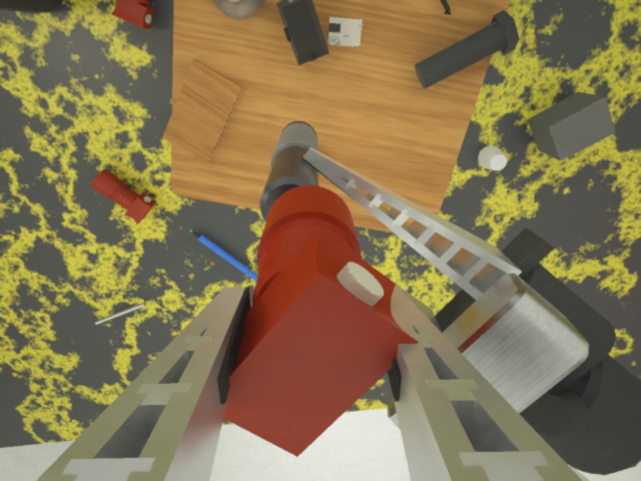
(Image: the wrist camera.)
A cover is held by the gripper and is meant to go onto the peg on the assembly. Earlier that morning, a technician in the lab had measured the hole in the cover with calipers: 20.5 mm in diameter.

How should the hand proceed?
Shift the cover 7 mm left and 2 mm closer to the camera. Then push it straight on.
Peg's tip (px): (290, 208)
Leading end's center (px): (309, 226)
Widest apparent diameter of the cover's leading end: 86 px
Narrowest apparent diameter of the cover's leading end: 80 px
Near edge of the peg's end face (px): (291, 183)
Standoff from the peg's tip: 12 mm
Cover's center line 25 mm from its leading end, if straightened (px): (310, 263)
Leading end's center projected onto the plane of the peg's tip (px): (309, 213)
